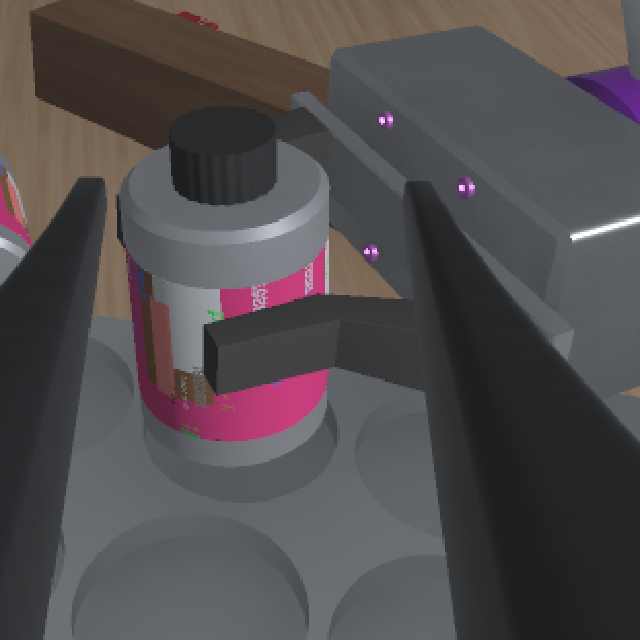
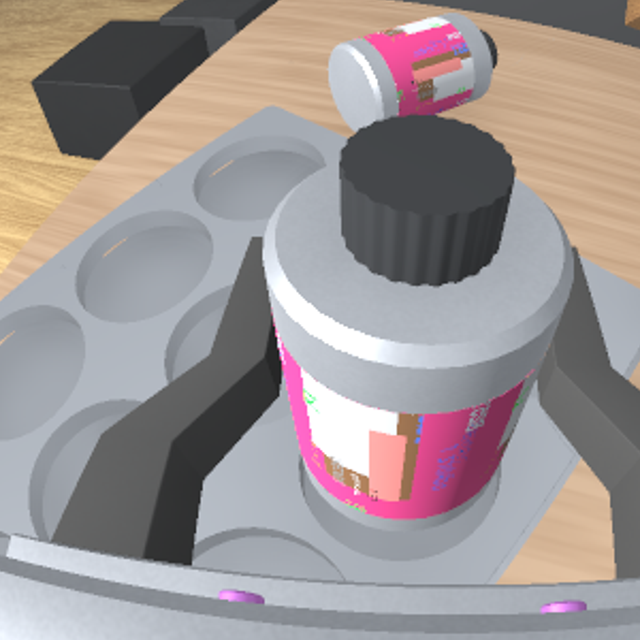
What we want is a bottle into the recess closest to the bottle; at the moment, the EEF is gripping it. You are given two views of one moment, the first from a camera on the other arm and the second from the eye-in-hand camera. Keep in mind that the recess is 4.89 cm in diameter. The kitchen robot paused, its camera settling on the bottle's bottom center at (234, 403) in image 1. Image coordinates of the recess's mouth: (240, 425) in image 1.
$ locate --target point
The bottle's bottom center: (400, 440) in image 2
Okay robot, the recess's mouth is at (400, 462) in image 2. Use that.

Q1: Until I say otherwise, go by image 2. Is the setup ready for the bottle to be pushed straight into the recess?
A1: No. Swing the bottle's top 3 degrees left and 3 degrees closer to the camera, pivoting on its bottom. Move the bottle 2.0 mm closer to the camera. Then guide it straight in.
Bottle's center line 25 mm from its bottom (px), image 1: (231, 322)
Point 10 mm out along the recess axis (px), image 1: (242, 395)
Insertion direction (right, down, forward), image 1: [-0.04, 0.87, 0.50]
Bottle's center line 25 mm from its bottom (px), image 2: (406, 381)
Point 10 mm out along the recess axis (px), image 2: (400, 445)
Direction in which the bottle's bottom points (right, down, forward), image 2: [-0.05, 0.63, 0.77]
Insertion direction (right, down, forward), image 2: [-0.01, 0.60, 0.80]
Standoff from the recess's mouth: 8.2 mm
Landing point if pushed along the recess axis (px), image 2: (400, 454)
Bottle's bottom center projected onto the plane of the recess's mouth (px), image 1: (233, 427)
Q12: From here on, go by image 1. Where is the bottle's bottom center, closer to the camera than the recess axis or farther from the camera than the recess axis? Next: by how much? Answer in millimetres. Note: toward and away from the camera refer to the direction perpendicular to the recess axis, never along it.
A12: 0.9 mm closer
